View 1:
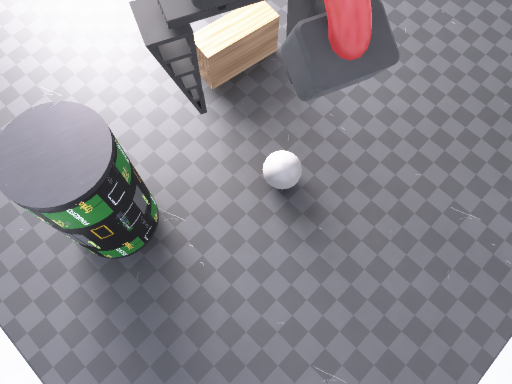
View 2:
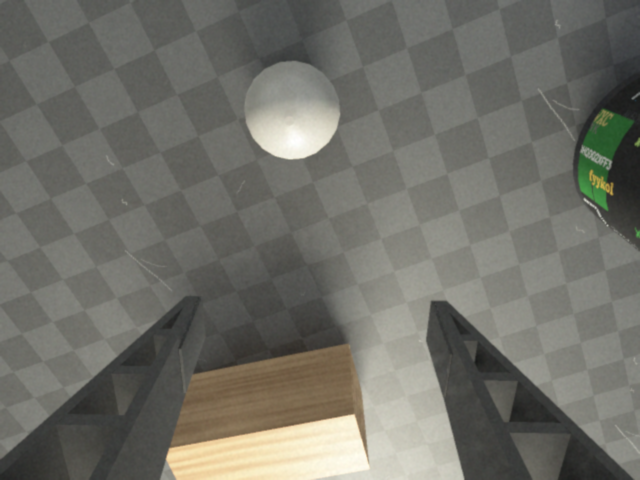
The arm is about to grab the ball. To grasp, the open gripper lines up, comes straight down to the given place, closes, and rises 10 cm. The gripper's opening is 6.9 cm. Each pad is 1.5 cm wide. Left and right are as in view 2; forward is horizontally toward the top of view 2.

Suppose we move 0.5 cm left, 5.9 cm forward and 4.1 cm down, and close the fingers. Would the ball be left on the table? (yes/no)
no

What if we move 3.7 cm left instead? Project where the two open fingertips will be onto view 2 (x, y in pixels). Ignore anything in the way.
[83, 316] and [307, 320]

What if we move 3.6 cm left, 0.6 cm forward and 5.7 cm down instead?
[141, 225] and [313, 228]

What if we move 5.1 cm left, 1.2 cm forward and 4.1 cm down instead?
[84, 228] and [271, 231]

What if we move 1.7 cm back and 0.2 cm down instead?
[210, 358] and [422, 362]
